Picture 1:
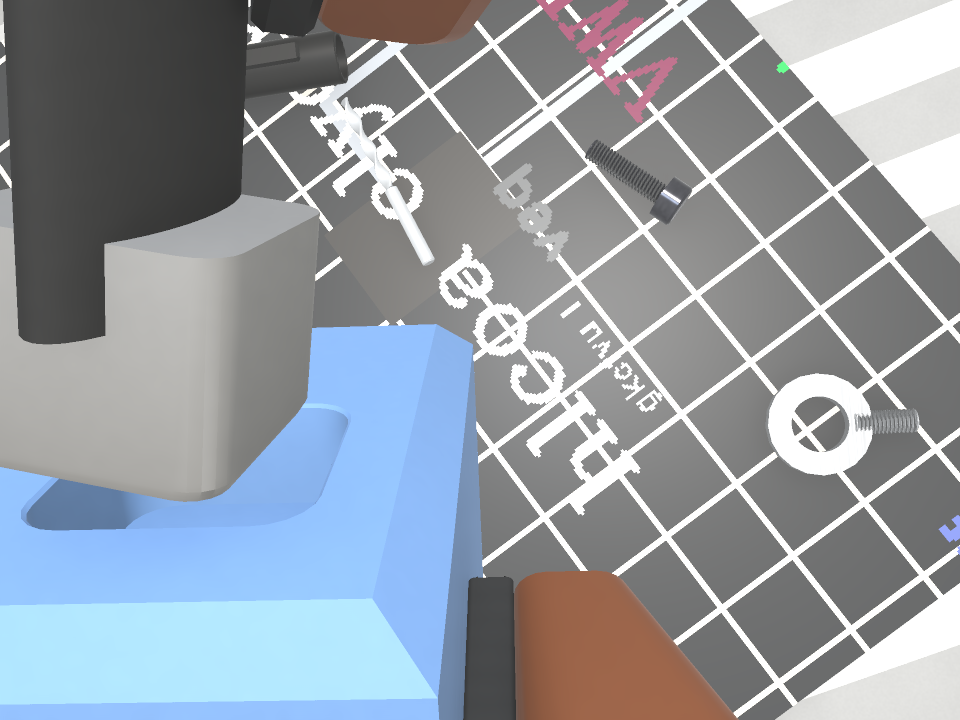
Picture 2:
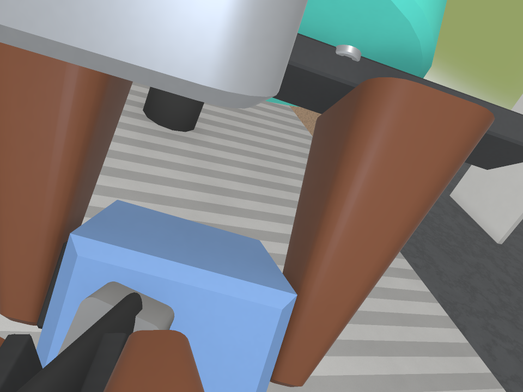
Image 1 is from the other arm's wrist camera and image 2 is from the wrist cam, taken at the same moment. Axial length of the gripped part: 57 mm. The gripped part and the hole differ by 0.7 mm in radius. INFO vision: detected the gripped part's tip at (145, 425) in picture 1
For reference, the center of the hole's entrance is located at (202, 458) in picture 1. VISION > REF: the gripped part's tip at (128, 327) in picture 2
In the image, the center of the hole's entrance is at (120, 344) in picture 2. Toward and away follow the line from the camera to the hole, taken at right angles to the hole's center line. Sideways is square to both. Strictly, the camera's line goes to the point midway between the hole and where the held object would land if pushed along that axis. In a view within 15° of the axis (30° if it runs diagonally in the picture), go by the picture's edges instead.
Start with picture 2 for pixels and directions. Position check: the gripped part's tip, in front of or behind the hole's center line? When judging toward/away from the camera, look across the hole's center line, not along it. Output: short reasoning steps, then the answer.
Picture 2: leading end at (128, 327), hole at (120, 344)
Picture 1: leading end at (145, 425), hole at (202, 458)
Let g be the gap along the axis, d the offset away from picture 2's camera, and s the offset to the right in picture 2
s ≈ 0.2 mm
In picture 2 it looks -2.4 mm out along the axis: 0.4 g + 0.92 d = -2.4
In picture 1 it looks 1.7 mm out along the axis: 0.91 g + 0.37 d + 0.17 s = 1.7
Solving: g = 3.5 mm, d = -4.1 mm
So: in front

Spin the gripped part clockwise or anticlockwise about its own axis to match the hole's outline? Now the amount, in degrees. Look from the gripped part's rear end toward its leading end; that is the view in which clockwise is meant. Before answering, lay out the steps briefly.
Across its leading end, its midline runs from (95, 312) to (161, 342)
Matched to the hole, that would run from (94, 316) to (163, 338)
So it's rolled about 7° clockwise
So: anticlockwise, 7°

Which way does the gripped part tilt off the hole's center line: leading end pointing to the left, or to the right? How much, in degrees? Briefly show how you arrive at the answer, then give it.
Leading end at (128, 327)
10 mm back along its center line: (103, 354)
If it were straight, that would be at (117, 358)
The difference has a component of 14.3 px to the left
At about 8.67 px/mm, that's 14.3 / 8.67 = 1.6 mm
Its rear end leans asin(1.6 / 10) = 9° that way, so its leading end points to the right
So: right, 9°

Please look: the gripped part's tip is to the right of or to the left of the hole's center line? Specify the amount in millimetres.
right, 0.2 mm

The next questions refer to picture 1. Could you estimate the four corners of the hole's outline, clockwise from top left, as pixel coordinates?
(3, 529), (124, 409), (354, 403), (306, 522)

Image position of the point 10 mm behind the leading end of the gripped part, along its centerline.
(146, 172)

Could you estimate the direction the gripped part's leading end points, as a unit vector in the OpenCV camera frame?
[-0.13, 0.93, 0.33]

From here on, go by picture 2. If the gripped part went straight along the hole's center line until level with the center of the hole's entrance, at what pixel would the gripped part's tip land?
(131, 318)

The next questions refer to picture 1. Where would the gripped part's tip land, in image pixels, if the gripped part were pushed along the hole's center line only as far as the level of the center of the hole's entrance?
(159, 503)
